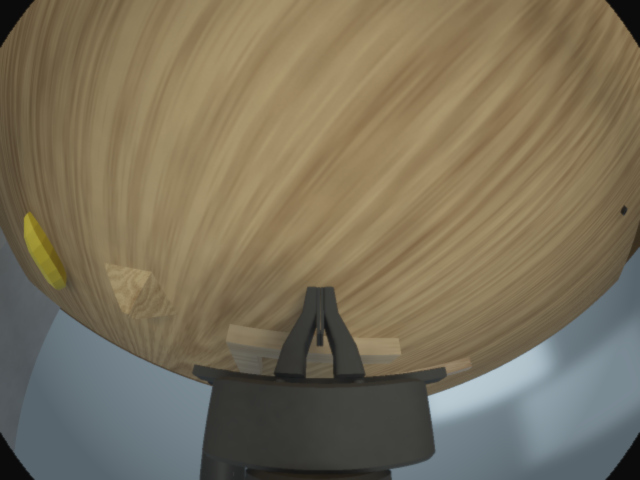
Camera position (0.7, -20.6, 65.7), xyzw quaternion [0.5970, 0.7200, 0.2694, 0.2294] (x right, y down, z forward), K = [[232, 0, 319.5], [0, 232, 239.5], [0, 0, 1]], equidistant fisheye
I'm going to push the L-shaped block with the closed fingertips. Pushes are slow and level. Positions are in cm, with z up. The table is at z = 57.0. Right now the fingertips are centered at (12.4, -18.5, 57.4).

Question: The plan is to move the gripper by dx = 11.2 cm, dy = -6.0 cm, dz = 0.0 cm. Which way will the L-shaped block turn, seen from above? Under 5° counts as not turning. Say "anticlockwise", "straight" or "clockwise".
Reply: anticlockwise
